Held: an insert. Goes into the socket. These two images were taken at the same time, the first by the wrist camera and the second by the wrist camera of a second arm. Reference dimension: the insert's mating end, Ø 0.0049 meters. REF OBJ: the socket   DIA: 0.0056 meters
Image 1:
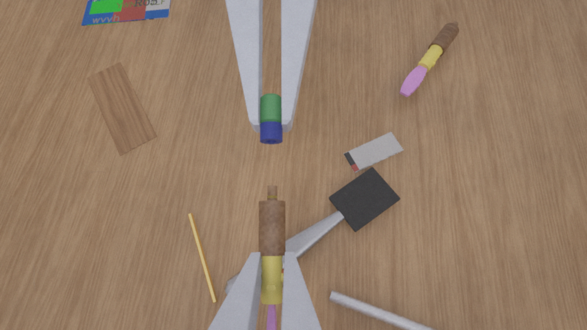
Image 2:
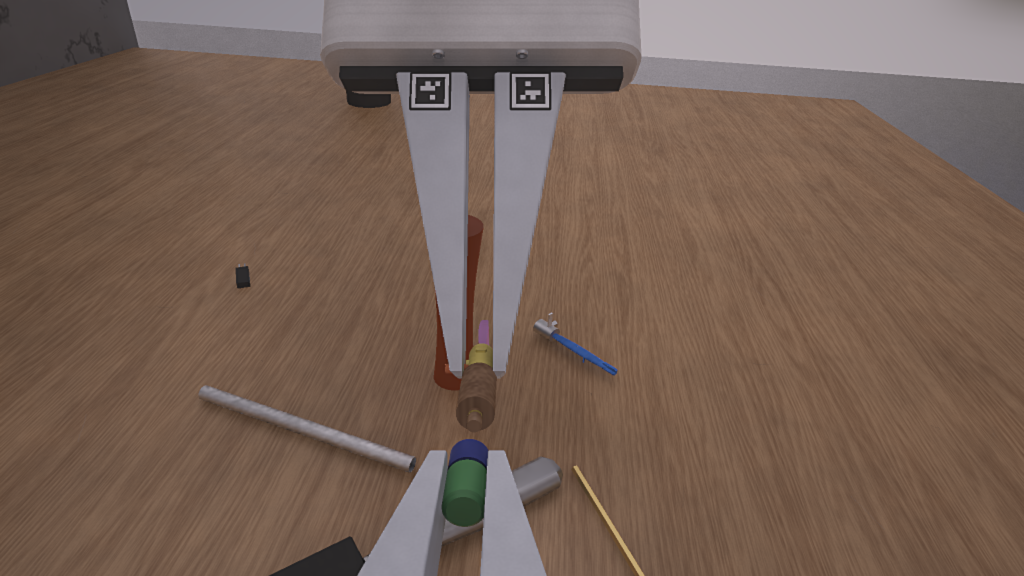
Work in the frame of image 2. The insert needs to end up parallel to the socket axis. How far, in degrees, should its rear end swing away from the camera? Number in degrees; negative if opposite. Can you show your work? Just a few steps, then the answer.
Tip at [473, 426]
50 mm back along its center line: [481, 359]
If it were straight, that would be at [481, 359]
The difference has a component of 0.1 px away from the camera
At about 2.26 px/mm, that's 0.1 / 2.26 = 0.0 mm
Its rear end leans asin(0.0 / 50) = 0° that way
So: 0
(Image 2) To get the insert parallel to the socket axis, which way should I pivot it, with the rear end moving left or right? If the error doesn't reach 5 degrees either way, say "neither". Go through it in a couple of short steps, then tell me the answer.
Tip at [473, 426]
50 mm back along its center line: [481, 359]
If it were straight, that would be at [481, 359]
The difference has a component of 0.3 px right
At about 2.48 px/mm, that's 0.3 / 2.48 = 0.1 mm
Its rear end leans asin(0.1 / 50) = 0° that way
So: neither
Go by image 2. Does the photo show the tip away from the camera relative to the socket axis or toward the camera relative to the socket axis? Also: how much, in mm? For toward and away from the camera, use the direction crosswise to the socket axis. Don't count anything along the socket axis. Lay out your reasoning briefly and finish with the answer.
Image 2: tip at [473, 426], socket at [469, 456]
Image 1: tip at [272, 185], socket at [271, 141]
Let g be the gap along the axis, d the offset away from image 2's camera, and s the offset to the right in image 2
s ≈ 0.2 mm
In image 2 it looks 9.4 mm out along the axis: 0.56 g - 0.83 d = 9.4
In image 1 it looks 22.3 mm out along the axis: 0.97 g + 0.25 d + 0.05 s = 22.3
Solving: g = 22.1 mm, d = 3.6 mm
So: 3.6 mm away
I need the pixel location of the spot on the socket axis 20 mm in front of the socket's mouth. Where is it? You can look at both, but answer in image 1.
[271, 180]
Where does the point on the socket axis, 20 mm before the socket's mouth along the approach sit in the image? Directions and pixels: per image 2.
[474, 419]
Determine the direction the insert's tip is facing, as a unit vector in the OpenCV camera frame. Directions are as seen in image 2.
[0.00, 0.32, -0.95]
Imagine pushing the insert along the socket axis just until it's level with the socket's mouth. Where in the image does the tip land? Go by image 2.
[469, 467]
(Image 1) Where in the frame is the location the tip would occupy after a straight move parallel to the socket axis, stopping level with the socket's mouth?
[272, 143]
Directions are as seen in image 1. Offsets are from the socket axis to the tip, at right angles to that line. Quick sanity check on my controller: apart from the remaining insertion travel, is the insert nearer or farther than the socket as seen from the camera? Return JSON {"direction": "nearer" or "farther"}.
{"direction": "farther"}
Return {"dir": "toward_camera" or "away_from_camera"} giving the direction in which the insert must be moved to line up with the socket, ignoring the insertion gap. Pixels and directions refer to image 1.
{"dir": "toward_camera"}
